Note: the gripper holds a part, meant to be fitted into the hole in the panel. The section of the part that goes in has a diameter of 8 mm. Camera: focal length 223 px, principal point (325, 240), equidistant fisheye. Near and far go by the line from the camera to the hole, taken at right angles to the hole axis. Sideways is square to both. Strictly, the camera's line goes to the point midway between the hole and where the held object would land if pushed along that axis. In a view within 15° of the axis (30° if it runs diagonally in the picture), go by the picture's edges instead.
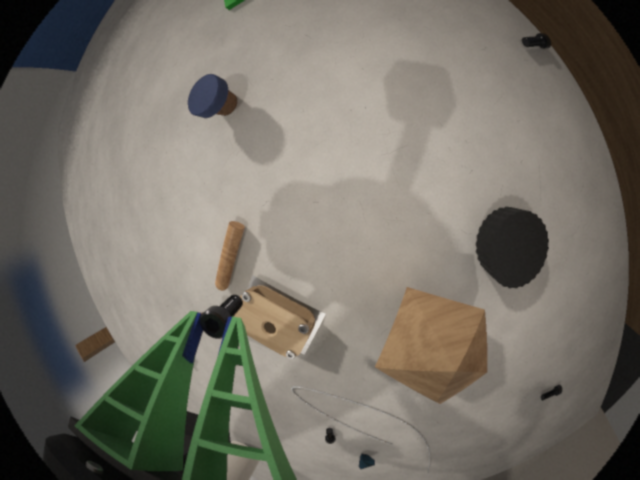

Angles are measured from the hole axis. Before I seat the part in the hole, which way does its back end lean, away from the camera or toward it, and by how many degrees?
Toward the camera, by 10 degrees.
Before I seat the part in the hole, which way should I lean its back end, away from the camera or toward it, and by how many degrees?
Away from the camera, by 10 degrees.
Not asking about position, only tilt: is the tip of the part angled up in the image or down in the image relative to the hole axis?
Up
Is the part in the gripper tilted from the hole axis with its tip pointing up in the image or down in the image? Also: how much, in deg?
Up, 9°
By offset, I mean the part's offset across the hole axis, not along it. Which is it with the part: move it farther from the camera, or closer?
Move it farther from the camera, 25.0 mm.
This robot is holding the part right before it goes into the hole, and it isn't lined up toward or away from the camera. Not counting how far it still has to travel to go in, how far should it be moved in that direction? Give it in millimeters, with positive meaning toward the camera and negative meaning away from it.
-25.0 mm
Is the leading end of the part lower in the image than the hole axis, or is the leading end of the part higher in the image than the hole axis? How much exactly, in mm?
Higher, 23.9 mm
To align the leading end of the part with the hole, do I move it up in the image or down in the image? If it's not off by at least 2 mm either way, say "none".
Down
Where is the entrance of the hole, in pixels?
(269, 328)
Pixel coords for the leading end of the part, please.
(235, 301)
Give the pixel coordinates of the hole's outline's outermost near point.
(273, 325)
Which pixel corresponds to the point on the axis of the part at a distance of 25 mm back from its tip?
(214, 324)
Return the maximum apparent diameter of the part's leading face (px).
16 px
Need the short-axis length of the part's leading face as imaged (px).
13 px
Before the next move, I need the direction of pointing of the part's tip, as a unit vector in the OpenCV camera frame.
[-0.02, -0.10, 0.99]
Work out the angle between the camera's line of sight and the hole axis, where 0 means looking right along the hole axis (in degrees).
39°
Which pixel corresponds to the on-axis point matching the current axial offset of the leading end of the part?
(241, 358)
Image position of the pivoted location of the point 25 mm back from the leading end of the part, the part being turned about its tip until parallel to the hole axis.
(203, 321)
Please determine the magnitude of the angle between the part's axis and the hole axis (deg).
13°
